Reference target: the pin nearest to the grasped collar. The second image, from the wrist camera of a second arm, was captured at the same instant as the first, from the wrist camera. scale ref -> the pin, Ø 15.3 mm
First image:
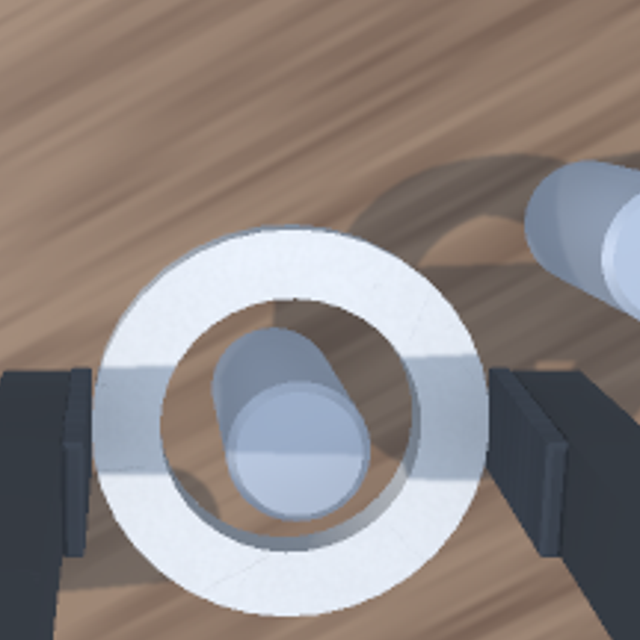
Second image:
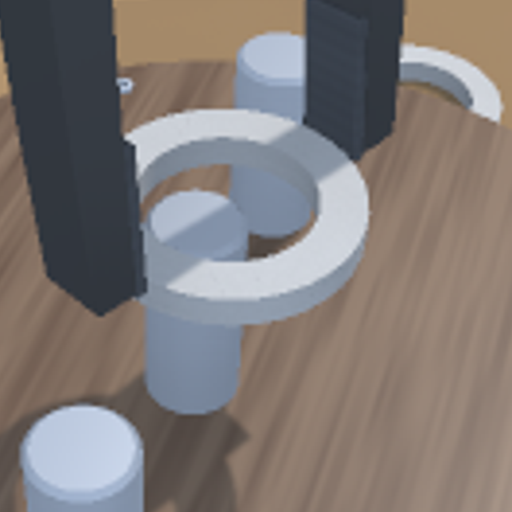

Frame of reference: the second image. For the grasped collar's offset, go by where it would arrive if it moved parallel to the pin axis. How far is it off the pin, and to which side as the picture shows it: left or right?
4.3 mm to the right

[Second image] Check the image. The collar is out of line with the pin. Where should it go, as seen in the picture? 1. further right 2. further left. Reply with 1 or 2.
2

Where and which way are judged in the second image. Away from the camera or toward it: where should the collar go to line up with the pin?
Away from it

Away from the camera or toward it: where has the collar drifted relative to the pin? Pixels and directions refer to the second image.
Toward it
